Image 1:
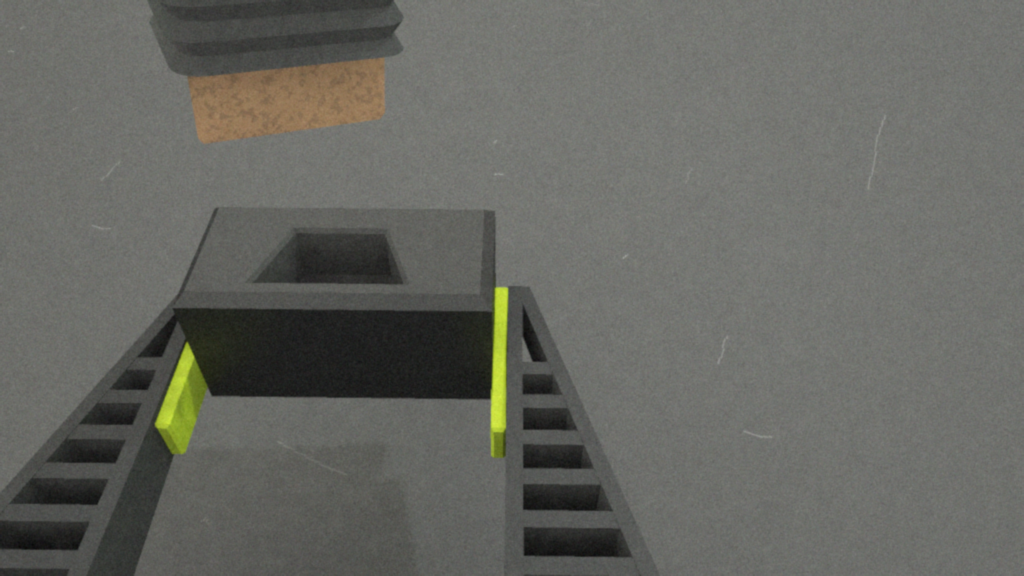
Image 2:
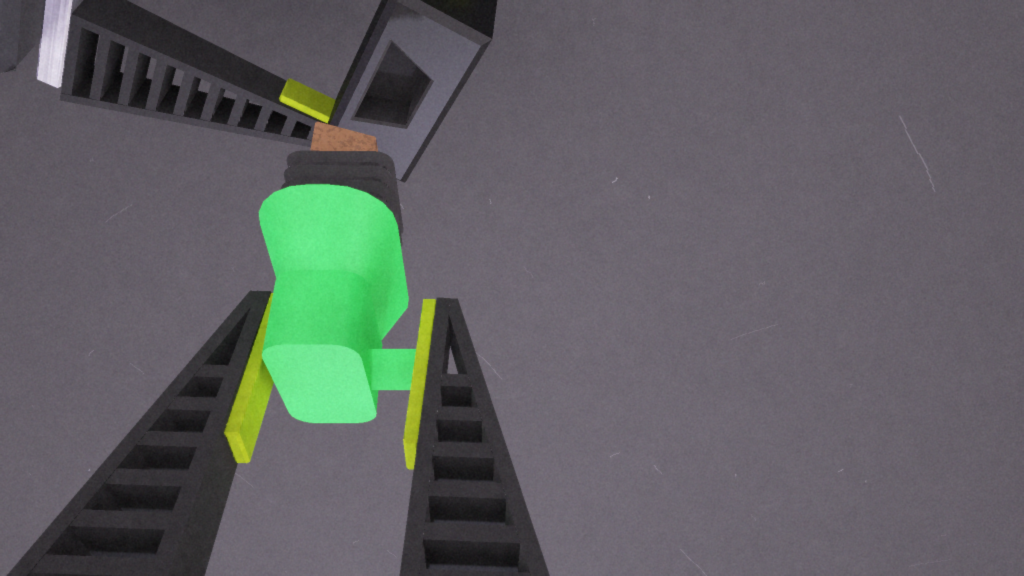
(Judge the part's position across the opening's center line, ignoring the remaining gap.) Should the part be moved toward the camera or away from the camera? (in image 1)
away from the camera

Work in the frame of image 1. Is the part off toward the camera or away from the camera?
toward the camera

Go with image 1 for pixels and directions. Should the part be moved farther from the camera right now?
Yes

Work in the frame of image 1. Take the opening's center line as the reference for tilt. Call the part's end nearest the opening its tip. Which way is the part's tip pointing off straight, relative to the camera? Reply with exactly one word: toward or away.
toward

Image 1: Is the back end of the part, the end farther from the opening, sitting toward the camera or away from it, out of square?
Away from it

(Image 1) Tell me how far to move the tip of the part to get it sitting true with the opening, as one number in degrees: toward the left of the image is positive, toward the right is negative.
-7°

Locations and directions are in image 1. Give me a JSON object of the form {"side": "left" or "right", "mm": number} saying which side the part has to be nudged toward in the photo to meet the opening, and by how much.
{"side": "right", "mm": 2.5}

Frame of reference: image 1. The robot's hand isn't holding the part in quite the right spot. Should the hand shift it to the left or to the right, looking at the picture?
It should shift it to the right.

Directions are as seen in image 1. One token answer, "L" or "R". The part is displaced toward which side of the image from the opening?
L

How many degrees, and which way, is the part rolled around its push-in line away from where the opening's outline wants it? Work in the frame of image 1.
28° counterclockwise.
